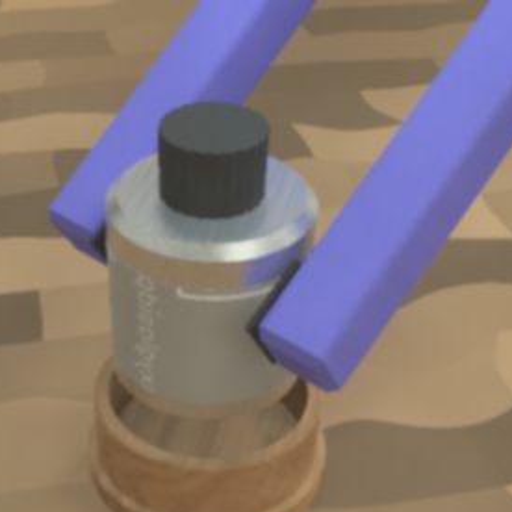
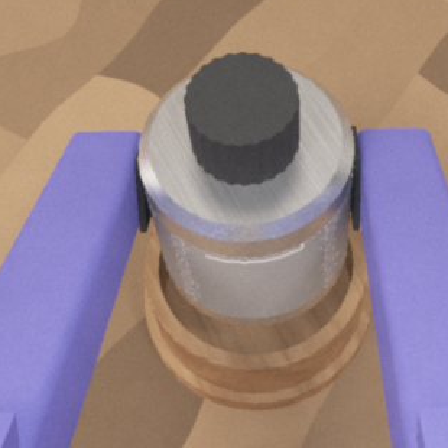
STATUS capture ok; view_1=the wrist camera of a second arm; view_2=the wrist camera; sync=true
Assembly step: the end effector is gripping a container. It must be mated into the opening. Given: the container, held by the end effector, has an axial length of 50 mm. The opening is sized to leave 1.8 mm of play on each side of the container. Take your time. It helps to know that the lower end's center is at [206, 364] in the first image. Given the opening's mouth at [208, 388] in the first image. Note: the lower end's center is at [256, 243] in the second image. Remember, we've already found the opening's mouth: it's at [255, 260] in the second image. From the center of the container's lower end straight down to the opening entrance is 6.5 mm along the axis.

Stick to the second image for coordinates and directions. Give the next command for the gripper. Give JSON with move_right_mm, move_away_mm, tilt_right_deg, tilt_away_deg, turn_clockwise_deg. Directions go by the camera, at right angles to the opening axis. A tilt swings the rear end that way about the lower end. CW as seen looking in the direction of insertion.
{"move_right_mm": -0.4, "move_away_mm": -0.4, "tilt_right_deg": 0, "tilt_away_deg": -1, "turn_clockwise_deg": 0}
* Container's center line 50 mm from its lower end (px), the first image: [213, 128]
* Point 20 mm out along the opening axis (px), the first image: [211, 307]
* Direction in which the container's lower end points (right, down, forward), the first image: [-0.01, 0.72, 0.69]
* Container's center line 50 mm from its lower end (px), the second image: [241, 98]
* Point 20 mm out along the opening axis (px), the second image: [251, 213]
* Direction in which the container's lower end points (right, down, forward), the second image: [0.01, 0.58, 0.81]
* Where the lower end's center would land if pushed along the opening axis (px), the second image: [257, 258]
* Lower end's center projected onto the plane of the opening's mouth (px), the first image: [205, 389]
